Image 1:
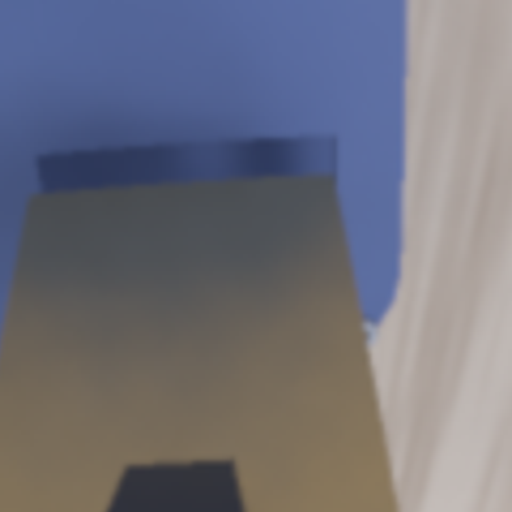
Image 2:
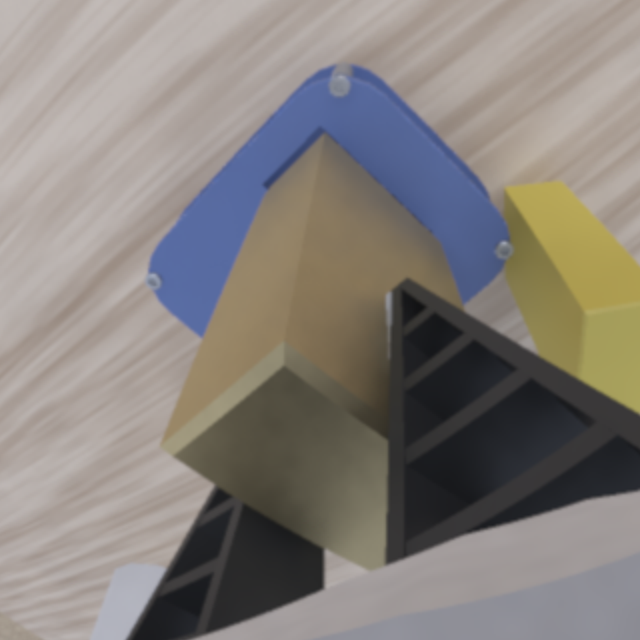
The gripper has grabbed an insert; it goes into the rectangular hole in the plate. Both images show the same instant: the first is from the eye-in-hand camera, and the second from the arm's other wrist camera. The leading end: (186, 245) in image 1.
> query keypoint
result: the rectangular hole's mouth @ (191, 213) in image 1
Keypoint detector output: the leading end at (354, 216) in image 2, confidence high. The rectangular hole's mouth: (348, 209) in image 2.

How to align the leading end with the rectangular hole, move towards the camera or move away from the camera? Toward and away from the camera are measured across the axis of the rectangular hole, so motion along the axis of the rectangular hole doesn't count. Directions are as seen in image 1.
towards

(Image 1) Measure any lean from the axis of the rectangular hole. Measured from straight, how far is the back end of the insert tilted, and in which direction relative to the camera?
2°, away from the camera

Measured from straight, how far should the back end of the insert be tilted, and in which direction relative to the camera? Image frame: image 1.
2°, toward the camera
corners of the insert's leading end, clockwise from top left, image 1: (40, 197), (323, 178), (324, 293), (60, 309)
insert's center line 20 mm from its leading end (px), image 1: (187, 340)
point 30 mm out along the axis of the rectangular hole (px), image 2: (344, 269)
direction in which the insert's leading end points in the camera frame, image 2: [-0.01, -0.30, 0.95]
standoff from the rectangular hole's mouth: 5.5 mm
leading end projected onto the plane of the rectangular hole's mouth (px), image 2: (354, 207)
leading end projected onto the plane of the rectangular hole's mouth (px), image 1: (186, 223)

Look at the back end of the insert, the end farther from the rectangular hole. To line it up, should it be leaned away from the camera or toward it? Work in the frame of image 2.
Away

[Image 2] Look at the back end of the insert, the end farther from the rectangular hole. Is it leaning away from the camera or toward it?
Toward it
